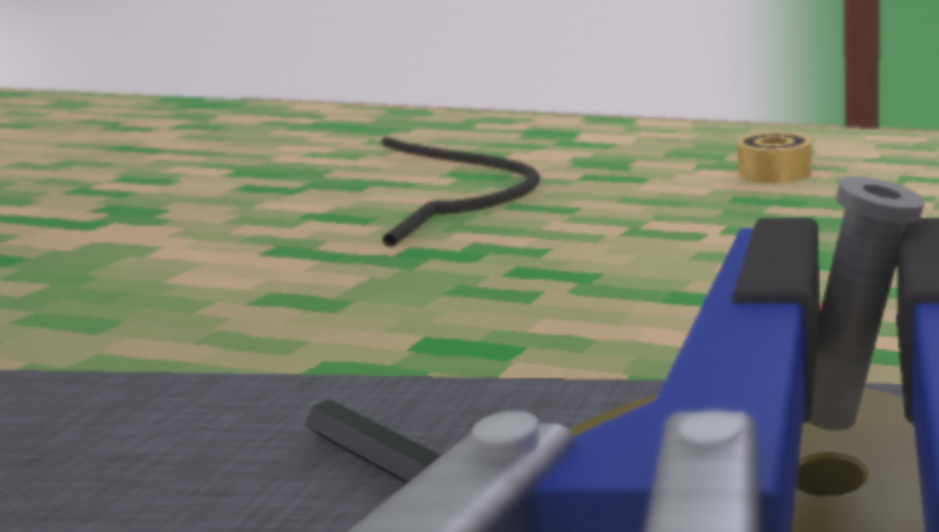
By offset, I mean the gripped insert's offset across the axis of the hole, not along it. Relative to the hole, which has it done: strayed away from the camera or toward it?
away

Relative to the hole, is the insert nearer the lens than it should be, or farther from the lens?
Farther

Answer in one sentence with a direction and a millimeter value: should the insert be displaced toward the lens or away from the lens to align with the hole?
It should be displaced 1.8 mm toward the lens.

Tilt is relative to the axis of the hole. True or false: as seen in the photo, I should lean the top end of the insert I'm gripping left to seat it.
True

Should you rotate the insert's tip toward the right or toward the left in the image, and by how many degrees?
Toward the right, 13°
